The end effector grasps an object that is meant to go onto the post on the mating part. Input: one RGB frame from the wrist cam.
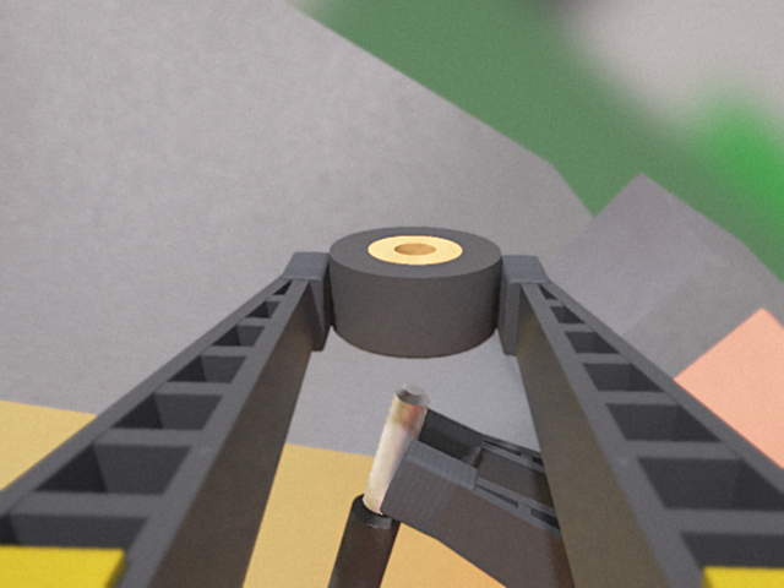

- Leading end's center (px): (413, 324)
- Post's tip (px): (414, 389)
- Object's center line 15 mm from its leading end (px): (415, 253)
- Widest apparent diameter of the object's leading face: 165 px
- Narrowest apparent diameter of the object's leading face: 66 px
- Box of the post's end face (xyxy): [404, 384, 424, 395]
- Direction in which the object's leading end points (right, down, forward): [0.00, 0.93, 0.36]
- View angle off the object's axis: 67°
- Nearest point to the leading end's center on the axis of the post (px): (433, 330)

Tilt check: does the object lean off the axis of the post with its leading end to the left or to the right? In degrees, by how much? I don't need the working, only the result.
Right, 14°

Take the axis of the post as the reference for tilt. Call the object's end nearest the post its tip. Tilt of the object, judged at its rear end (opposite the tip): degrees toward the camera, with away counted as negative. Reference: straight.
3°

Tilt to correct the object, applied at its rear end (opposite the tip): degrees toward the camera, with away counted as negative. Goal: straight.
-3°
